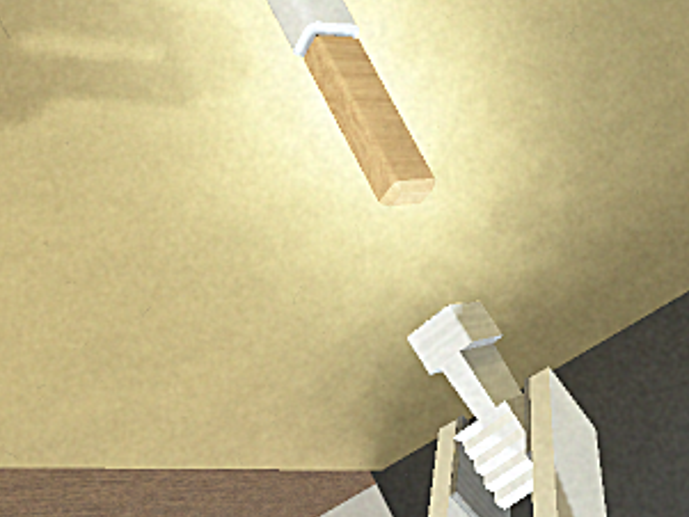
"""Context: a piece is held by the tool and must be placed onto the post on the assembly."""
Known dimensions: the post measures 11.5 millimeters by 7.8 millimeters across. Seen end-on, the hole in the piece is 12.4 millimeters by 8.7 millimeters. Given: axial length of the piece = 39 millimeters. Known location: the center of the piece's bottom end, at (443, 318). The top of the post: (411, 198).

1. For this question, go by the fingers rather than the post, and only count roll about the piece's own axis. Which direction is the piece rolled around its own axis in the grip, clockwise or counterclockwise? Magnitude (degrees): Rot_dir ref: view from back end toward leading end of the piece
counterclockwise, 6 deg
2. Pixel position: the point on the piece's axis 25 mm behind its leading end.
(510, 421)
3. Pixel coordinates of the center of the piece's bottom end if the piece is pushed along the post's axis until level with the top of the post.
(390, 217)
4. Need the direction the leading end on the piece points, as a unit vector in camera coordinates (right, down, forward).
[-0.54, -0.84, 0.09]
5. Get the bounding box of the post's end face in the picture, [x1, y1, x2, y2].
[389, 190, 433, 207]
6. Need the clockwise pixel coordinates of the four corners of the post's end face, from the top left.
(401, 192), (433, 190), (421, 204), (389, 207)
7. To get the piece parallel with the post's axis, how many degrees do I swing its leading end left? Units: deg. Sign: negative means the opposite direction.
-5
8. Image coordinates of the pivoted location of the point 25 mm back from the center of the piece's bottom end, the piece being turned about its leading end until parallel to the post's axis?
(500, 425)
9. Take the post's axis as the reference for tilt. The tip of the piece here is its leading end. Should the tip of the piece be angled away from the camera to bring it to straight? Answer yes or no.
yes
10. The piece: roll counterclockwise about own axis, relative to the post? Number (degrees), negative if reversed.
-21
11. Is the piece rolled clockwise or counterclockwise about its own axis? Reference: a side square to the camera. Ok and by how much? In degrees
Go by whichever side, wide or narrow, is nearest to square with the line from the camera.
counterclockwise, 24 deg
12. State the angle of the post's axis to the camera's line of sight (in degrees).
66 deg
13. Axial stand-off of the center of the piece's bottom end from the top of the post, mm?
24.9 mm
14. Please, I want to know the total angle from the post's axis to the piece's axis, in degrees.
7 deg
